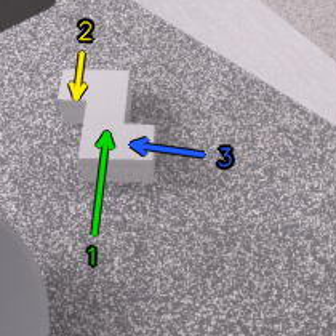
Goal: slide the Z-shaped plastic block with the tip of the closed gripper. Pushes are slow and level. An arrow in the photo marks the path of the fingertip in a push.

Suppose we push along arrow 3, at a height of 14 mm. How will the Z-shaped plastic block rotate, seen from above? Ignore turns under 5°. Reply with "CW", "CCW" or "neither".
CW
